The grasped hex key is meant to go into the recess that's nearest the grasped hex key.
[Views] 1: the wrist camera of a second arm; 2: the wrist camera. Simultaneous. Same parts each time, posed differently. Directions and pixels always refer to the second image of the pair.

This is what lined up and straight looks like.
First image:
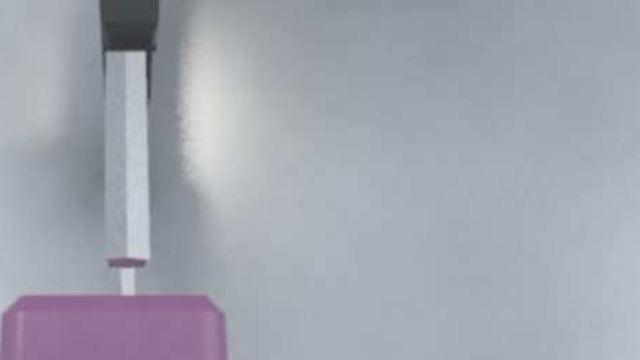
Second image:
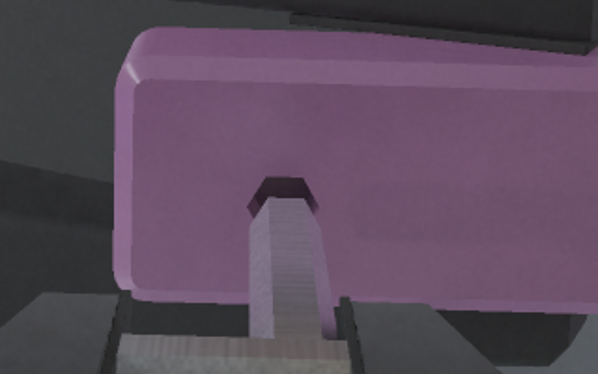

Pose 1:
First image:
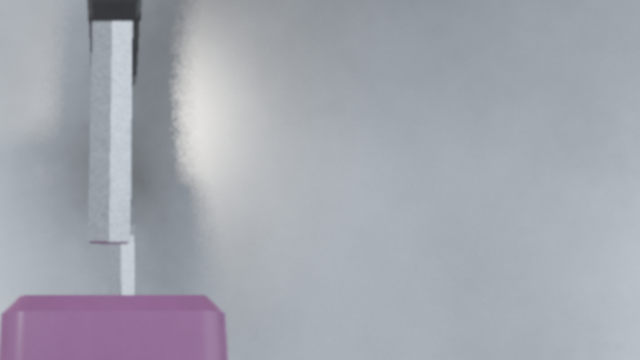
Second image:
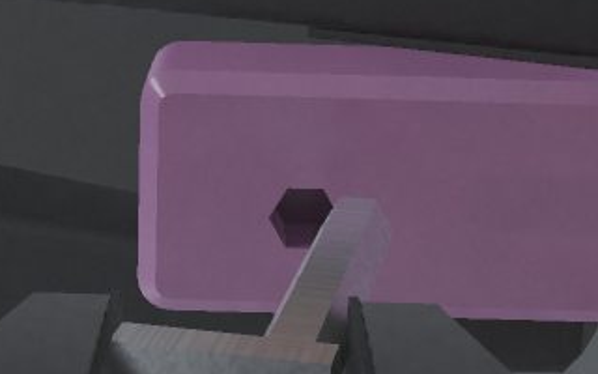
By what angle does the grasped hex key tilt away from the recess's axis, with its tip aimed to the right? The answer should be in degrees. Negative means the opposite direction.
+12
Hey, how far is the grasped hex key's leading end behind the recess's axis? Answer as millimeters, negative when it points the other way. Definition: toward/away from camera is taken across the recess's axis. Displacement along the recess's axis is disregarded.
-1.4
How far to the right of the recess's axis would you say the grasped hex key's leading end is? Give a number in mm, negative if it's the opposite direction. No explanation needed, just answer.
+4.9
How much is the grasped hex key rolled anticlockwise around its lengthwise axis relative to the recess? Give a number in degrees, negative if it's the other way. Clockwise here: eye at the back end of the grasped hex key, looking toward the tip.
+1
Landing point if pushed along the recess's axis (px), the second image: (350, 196)

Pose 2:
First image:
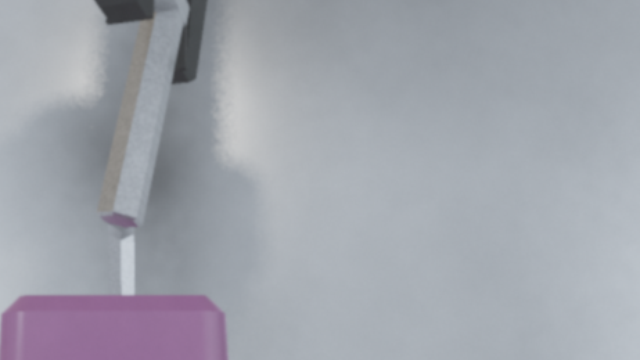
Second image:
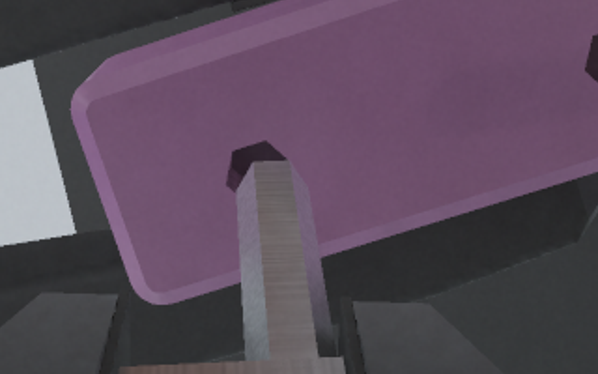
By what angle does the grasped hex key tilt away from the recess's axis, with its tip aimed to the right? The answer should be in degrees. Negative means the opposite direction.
-5
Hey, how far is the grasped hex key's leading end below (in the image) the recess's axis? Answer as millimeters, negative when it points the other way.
-1.7
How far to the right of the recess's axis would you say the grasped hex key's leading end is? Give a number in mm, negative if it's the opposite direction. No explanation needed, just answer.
+1.8
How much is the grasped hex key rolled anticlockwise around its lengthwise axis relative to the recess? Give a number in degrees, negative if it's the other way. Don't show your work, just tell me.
-17
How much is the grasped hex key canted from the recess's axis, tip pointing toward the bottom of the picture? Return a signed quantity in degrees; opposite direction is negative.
-11
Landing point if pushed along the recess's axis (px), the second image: (276, 158)
